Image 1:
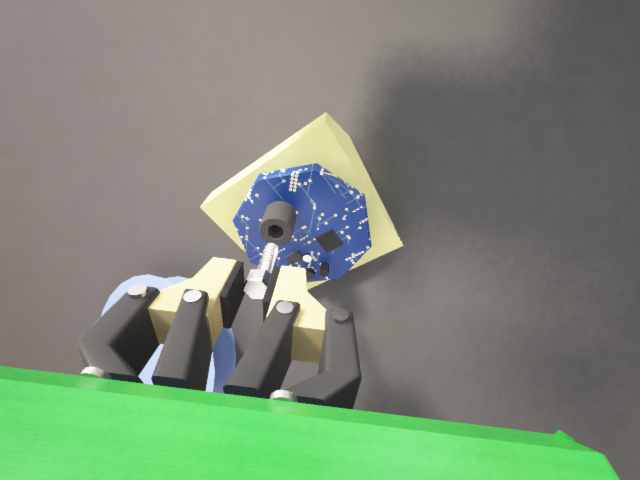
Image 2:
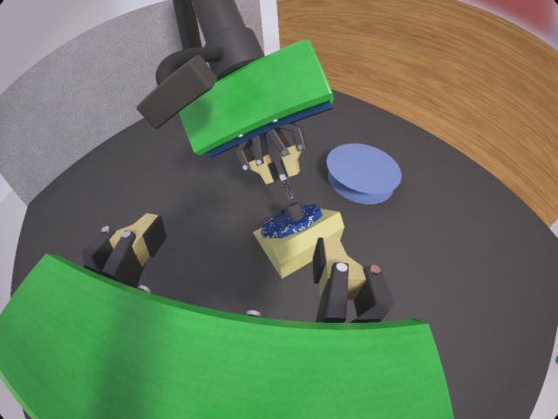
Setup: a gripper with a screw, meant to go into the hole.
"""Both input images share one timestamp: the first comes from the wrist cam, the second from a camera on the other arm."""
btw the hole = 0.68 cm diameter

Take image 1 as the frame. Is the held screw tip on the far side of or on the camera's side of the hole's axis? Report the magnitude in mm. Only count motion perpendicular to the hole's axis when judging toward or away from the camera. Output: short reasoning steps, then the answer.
Image 1: tip at (272, 248), hole at (275, 232)
Image 2: tip at (291, 197), hole at (292, 204)
Let g be the gap along the axis, d the offset away from image 1's camera, and s the offset to the right in image 1
s ≈ 0.6 mm
In image 1 it looks 6.9 mm out along the axis: 0.58 g + 0.81 d = 6.9
In image 2 it looks 6.5 mm out along the axis: 0.97 g + 0.19 d + 0.12 s = 6.5
Solving: g = 5.8 mm, d = 4.4 mm
=> 4.4 mm to the far side
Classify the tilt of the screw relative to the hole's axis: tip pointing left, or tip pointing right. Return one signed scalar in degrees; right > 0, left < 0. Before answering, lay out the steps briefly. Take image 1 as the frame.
Tip at (272, 248)
20 mm back along its center line: (260, 280)
If it were straight, that would be at (262, 282)
The difference has a component of 2.2 px left
At about 2.81 px/mm, that's 2.2 / 2.81 = 0.8 mm
Its tail end leans asin(0.8 / 20) = 2° that way, so its tip points right
=> 2
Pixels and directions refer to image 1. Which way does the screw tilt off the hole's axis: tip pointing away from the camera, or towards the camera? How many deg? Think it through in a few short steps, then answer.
Tip at (272, 248)
20 mm back along its center line: (260, 280)
If it were straight, that would be at (262, 282)
The difference has a component of 1.4 px towards the camera
At about 1.99 px/mm, that's 1.4 / 1.99 = 0.7 mm
Its tail end leans asin(0.7 / 20) = 2° that way, so its tip points away from the camera
=> 2° away
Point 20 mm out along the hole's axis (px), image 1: (266, 262)
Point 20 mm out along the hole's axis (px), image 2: (284, 185)
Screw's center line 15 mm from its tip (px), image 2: (286, 183)
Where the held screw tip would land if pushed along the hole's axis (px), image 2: (293, 203)
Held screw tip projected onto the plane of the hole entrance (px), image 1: (274, 240)
